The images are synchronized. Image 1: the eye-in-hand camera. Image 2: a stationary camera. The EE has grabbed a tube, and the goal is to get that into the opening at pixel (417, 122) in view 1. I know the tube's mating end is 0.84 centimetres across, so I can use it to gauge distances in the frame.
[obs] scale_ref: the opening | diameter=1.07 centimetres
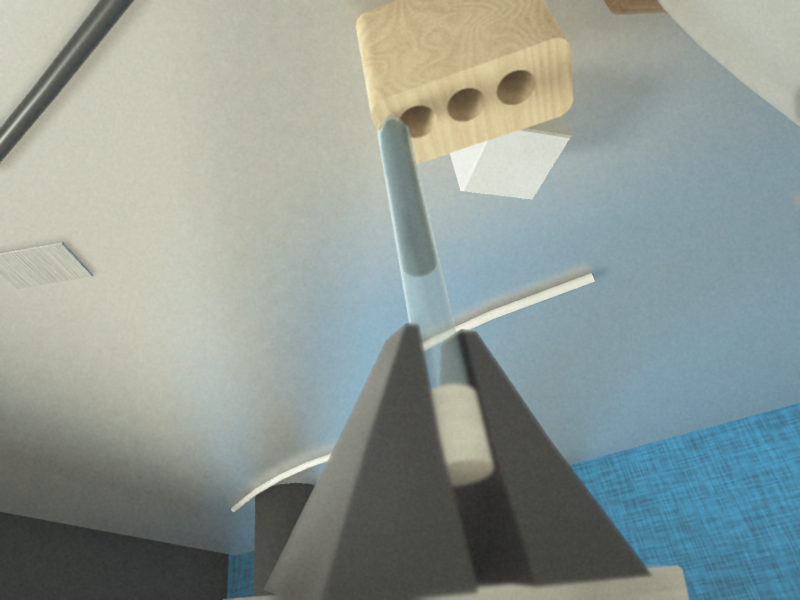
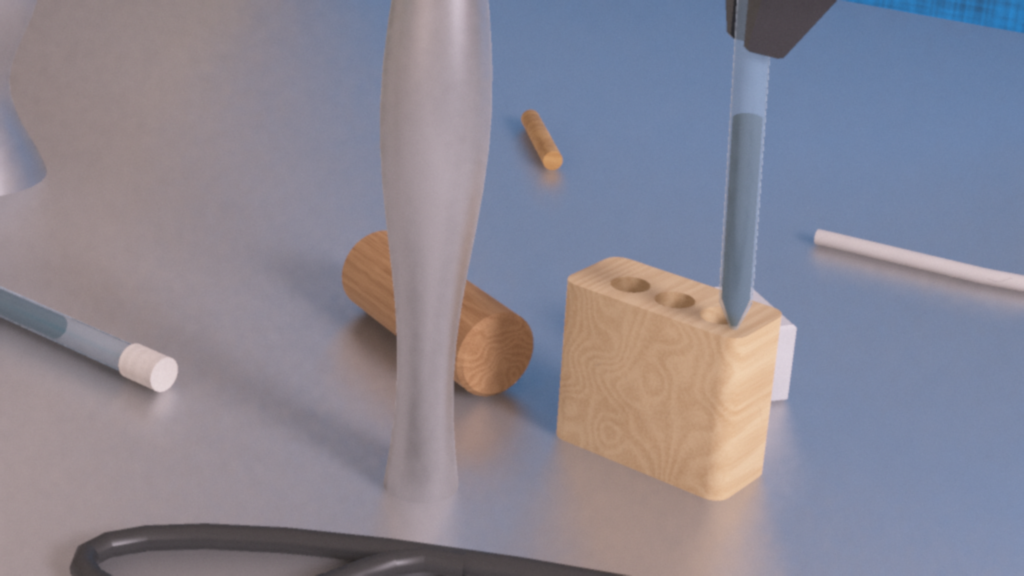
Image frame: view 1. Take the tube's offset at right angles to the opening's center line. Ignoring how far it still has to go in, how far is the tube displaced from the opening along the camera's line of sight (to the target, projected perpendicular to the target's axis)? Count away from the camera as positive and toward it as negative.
-3.8 mm

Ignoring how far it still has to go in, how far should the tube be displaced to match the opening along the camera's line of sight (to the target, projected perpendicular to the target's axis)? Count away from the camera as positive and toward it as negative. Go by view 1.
+3.8 mm

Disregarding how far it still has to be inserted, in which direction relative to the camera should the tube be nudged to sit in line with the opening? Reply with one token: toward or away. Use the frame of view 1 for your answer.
away

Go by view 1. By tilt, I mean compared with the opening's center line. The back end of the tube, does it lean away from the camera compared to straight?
No

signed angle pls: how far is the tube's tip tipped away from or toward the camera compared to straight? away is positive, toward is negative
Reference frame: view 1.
+4.1°

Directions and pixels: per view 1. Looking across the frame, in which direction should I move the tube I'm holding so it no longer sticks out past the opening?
To the right.

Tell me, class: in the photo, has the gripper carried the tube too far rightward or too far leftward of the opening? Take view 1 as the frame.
It has carried it too far leftward.
